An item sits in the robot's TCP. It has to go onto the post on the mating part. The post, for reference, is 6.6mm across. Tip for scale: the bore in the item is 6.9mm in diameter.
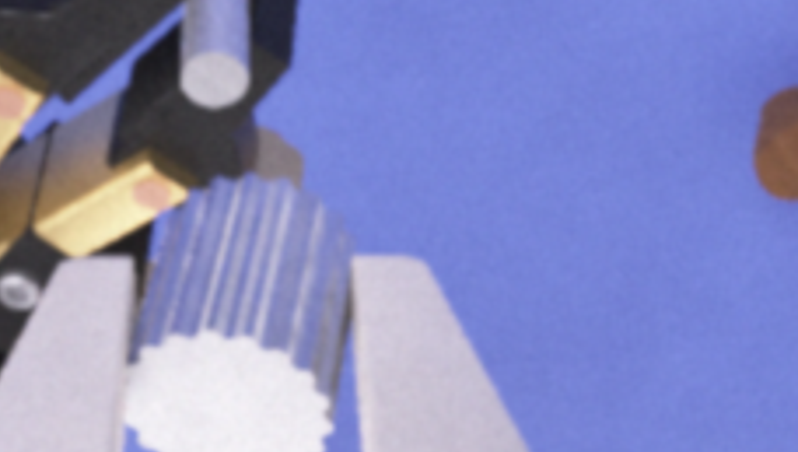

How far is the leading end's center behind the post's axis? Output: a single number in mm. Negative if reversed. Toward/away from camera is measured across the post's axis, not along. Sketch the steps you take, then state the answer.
Leading end at [261, 251], post at [214, 79]
Gap along the axis ≈ 20.8 mm
Pushed straight on, it lands at [259, 113]
Its miss has a component of 33.8 px away from the viewer
Scale that way ≈ 8.08 px/mm
Offset = 33.8 / 8.08 = 4.2 mm
So: 4.2
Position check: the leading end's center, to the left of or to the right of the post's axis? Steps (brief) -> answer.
Leading end at [261, 251], post at [214, 79]
Gap along the axis ≈ 20.8 mm
Pushed straight on, it lands at [259, 113]
Its miss has a component of 44.5 px to the right
Scale that way ≈ 10.06 px/mm
Offset = 44.5 / 10.06 = 4.4 mm
So: right
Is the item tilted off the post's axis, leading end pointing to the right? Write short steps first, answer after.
Leading end at [261, 251]
20 mm back along its center line: [224, 409]
If it were straight, that would be at [264, 411]
The difference has a component of 40.1 px to the left
At about 12.06 px/mm, that's 40.1 / 12.06 = 3.3 mm
Its tail end leans asin(3.3 / 20) = 9° that way, so its leading end points to the right
So: yes
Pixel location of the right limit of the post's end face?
[248, 79]
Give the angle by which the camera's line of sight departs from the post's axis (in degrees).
36 deg
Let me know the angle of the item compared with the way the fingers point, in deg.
13 deg
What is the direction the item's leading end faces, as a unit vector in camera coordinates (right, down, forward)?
[0.21, -0.65, 0.73]
